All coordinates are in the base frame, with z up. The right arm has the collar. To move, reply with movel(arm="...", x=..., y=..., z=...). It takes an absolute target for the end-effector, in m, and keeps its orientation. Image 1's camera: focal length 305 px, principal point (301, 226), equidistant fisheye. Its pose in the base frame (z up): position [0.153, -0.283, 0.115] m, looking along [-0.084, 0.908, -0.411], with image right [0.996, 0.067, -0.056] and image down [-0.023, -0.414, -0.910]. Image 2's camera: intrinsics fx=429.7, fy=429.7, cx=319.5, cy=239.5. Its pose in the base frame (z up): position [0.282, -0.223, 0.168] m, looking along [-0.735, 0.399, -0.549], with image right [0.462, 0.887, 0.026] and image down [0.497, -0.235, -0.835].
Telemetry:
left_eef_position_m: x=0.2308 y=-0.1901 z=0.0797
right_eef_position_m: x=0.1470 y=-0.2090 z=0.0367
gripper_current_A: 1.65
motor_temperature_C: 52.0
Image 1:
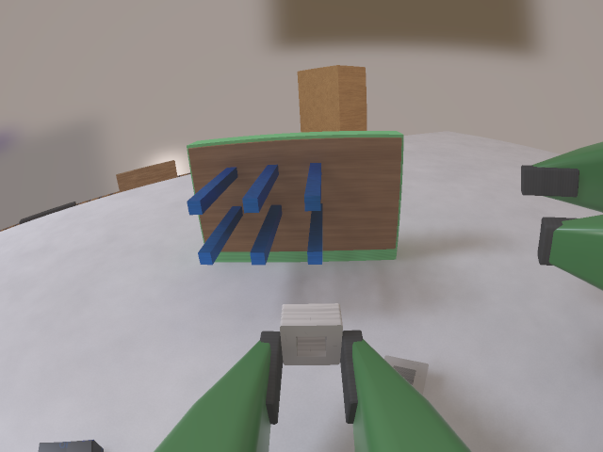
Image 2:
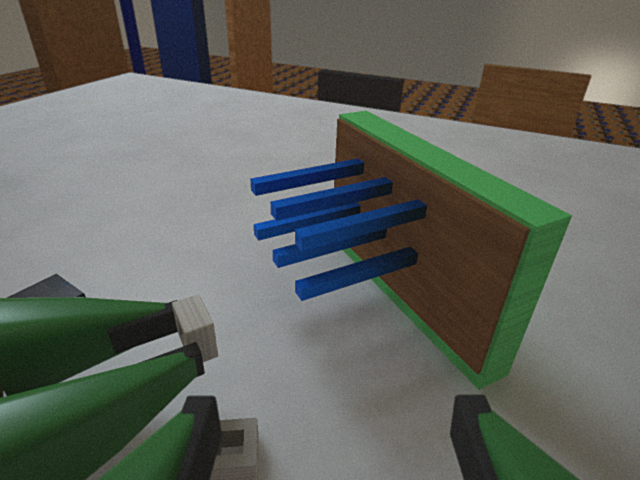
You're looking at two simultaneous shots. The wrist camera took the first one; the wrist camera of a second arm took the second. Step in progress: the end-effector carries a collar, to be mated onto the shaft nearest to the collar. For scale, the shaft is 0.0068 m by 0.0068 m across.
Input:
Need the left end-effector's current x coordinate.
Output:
0.2308 m
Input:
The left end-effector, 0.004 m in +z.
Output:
movel(arm="left", x=0.2308, y=-0.1901, z=0.0837)
